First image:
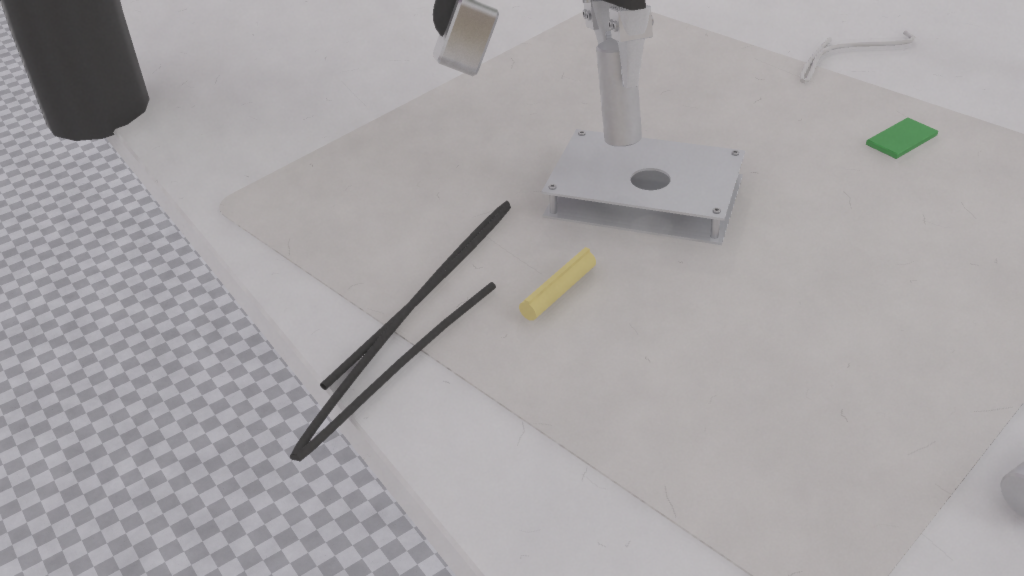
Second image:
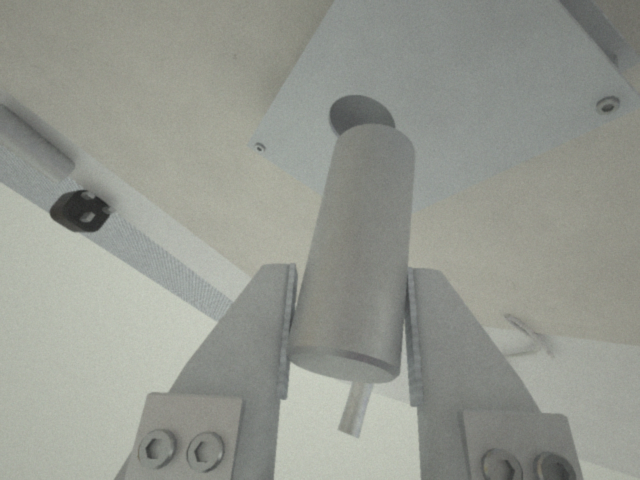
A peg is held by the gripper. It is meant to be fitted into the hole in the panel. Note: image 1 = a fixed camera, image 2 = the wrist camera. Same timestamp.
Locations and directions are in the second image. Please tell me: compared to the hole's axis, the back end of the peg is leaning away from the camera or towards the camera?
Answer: towards

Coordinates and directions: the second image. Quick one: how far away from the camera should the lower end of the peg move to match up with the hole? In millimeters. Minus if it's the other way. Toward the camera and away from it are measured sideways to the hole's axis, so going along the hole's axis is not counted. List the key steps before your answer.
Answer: The second image: tip at [374, 153], hole at [361, 125]
The first image: tip at [623, 139], hole at [650, 178]
Let g be the gap along the axis, d the offset away from the second image's camera, and s the offset to the right in the second image
s ≈ 7.3 mm
In the second image it looks 5.6 mm out along the axis: 0.7 g + 0.71 d - 0.03 s = 5.6
In the first image it looks -17.2 mm across the axis (right is positive): 0.99 d - 0.14 s = -17.2
Solving: g = 24.9 mm, d = -16.3 mm
Final answer: +16.3

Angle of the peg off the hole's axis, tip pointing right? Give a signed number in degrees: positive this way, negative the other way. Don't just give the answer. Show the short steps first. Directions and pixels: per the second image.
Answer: Tip at [374, 153]
50 mm back along its center line: [347, 323]
If it were straight, that would be at [310, 316]
The difference has a component of 35.3 px right
At about 4.65 px/mm, that's 35.3 / 4.65 = 7.6 mm
Its back end leans asin(7.6 / 50) = 9° that way, so its tip points left
Final answer: -9

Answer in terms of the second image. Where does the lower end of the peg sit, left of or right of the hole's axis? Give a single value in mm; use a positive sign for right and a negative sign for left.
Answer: +7.3
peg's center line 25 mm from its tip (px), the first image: [620, 100]
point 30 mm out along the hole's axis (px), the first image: [651, 137]
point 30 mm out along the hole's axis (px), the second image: [333, 189]
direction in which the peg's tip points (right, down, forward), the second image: [0.19, -0.84, 0.51]
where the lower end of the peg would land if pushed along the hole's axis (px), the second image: [396, 97]
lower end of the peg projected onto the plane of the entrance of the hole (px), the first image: [622, 174]
